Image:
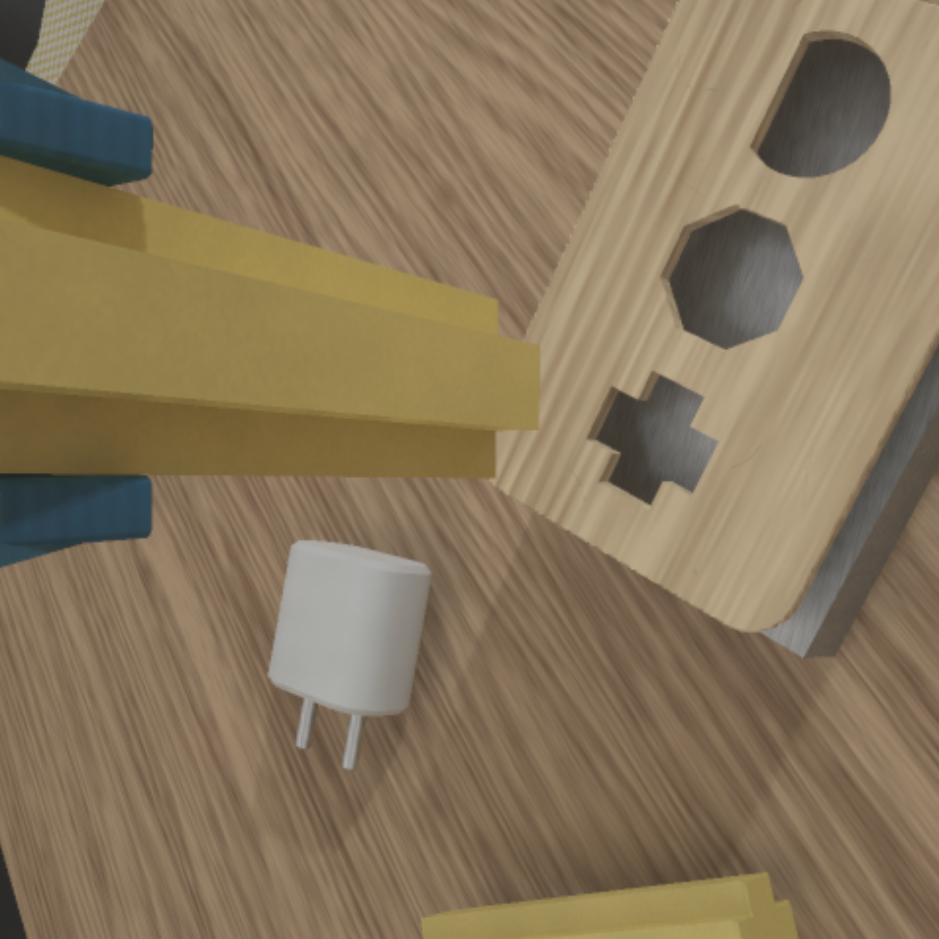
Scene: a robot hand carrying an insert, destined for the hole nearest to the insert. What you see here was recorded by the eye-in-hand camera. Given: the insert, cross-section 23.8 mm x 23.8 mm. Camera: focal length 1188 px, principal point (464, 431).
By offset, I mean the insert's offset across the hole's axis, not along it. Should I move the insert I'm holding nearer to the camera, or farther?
I should move it farther.

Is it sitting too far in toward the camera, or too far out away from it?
Too far in toward the camera

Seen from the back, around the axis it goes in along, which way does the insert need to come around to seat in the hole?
Clockwise

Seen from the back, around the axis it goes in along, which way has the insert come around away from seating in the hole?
Counterclockwise

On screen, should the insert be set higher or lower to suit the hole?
lower
